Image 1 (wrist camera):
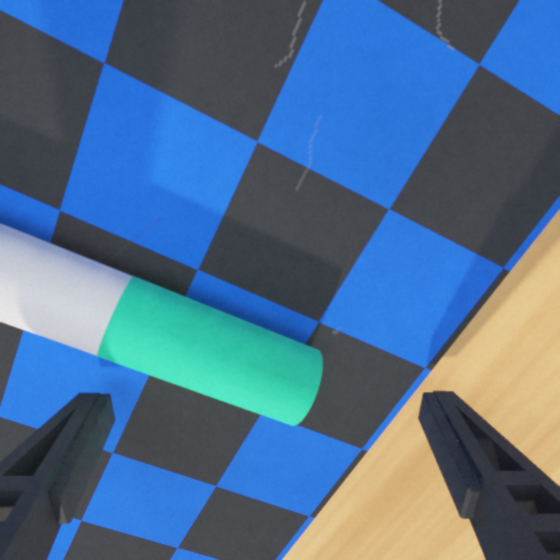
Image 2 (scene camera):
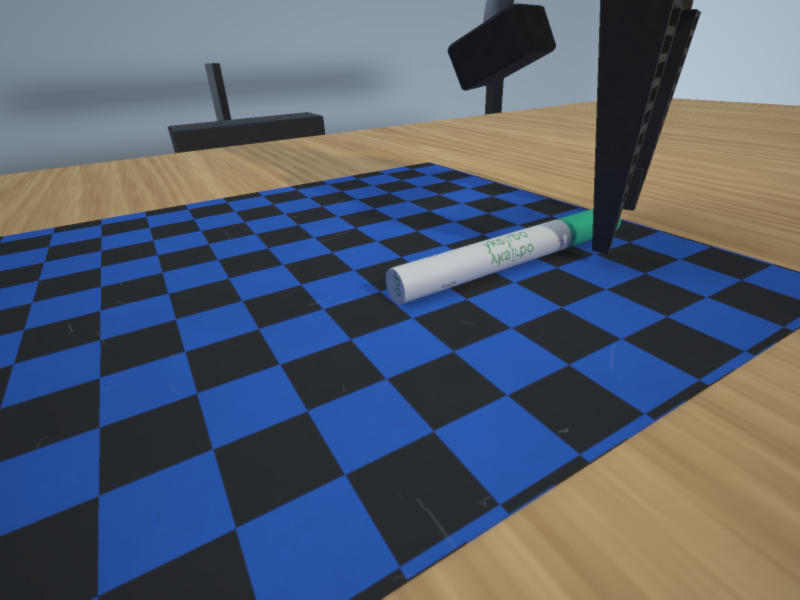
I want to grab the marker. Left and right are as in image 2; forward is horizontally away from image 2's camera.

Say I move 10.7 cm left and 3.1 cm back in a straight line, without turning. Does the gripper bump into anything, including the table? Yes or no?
Yes
